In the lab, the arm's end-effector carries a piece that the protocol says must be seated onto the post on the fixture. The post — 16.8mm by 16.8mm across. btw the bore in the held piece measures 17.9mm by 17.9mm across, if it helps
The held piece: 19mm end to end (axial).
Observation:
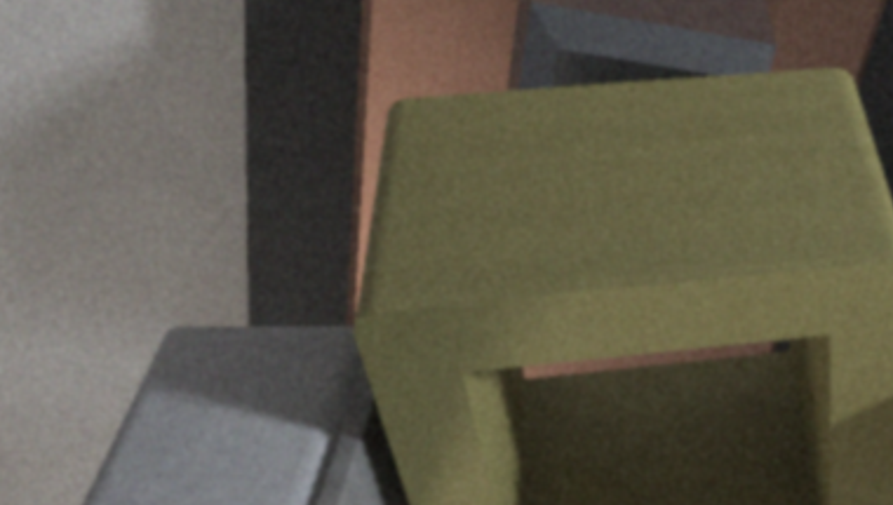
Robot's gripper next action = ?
Twist the piece 15 degrees clockwise, as seen from its tail end. Then push it straight on.
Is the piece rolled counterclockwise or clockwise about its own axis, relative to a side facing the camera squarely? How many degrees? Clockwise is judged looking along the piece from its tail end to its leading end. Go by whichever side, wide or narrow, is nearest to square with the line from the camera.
Counterclockwise, 1 degree
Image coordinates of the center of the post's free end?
(638, 143)
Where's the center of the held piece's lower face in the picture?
(646, 261)
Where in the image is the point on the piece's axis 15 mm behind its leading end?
(661, 428)
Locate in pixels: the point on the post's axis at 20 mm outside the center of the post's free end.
(654, 327)
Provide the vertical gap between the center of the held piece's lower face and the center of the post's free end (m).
0.014 m
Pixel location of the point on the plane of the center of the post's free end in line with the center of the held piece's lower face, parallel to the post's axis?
(636, 143)
